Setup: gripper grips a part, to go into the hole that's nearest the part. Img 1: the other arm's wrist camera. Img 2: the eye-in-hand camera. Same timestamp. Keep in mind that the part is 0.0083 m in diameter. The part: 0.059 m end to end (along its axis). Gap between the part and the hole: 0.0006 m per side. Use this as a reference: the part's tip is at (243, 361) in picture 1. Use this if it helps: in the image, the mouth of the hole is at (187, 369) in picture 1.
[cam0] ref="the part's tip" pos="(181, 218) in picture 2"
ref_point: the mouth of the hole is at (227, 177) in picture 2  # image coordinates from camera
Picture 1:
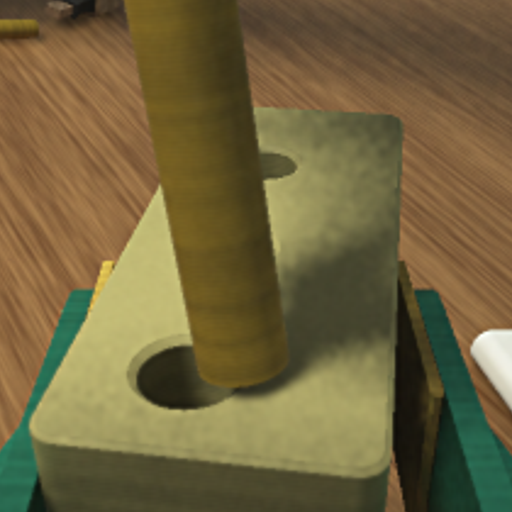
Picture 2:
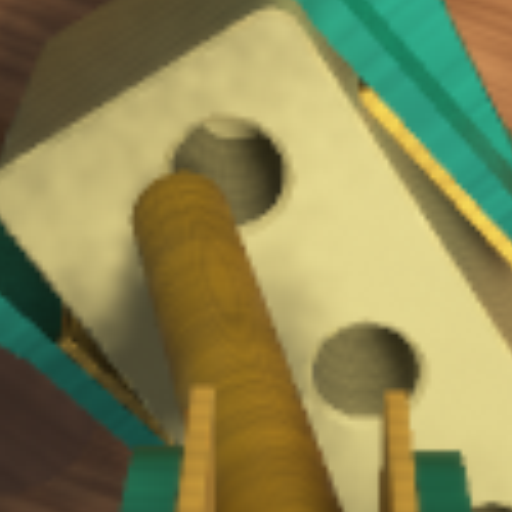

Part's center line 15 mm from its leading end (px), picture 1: (216, 206)
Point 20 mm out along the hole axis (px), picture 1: (175, 169)
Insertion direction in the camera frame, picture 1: [0.01, 0.83, 0.55]
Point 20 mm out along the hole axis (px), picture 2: (215, 284)
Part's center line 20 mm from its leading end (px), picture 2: (216, 330)
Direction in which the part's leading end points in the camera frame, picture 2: [-0.20, -0.52, 0.83]
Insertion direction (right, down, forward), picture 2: [-0.01, -0.52, 0.85]
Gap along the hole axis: 0.001 m
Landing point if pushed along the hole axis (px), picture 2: (182, 213)
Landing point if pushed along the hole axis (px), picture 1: (243, 370)
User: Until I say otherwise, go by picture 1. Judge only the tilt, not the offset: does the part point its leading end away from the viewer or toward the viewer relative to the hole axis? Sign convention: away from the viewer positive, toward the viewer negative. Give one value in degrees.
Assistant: -8
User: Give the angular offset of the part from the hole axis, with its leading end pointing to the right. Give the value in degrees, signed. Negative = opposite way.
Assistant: 7
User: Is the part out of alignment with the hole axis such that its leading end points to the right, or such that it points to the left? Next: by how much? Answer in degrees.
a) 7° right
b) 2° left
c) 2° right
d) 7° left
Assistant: a
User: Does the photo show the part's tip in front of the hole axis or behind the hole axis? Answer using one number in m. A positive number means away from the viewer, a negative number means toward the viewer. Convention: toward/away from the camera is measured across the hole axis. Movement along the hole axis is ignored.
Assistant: 0.000
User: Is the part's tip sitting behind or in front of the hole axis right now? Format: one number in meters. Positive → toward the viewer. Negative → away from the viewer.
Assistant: 0.000
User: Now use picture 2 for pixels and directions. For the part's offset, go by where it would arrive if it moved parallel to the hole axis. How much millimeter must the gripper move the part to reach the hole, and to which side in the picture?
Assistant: 3 mm to the right
